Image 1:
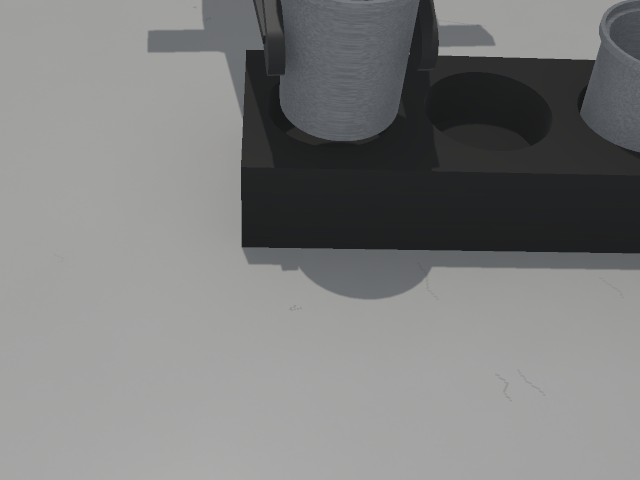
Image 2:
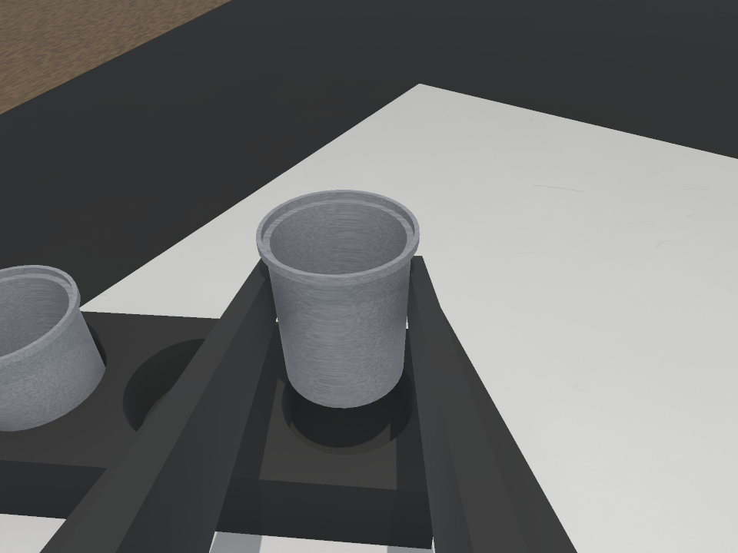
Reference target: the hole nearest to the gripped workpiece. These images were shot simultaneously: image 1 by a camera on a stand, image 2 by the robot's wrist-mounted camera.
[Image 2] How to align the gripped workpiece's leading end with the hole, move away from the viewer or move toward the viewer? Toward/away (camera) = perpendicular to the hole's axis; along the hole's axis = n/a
toward
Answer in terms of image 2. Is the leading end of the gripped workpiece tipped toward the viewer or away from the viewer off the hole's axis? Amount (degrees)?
toward, 3 degrees
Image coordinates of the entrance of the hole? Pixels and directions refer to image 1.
(331,105)
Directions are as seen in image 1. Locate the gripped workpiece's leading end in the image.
(339,100)
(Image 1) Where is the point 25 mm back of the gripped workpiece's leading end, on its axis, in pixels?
(347,13)
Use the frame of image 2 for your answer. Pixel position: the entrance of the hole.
(348,396)
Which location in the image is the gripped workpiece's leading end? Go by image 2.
(345,362)
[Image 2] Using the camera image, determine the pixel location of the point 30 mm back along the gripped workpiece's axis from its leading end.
(339,263)
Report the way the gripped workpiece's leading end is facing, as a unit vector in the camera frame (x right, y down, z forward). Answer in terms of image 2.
[0.01, 0.80, 0.60]
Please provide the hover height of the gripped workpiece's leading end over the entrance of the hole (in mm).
5.9 mm
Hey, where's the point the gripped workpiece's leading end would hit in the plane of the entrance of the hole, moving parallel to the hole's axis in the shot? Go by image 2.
(346,377)
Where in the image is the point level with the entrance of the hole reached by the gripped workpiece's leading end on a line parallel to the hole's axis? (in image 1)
(337,119)
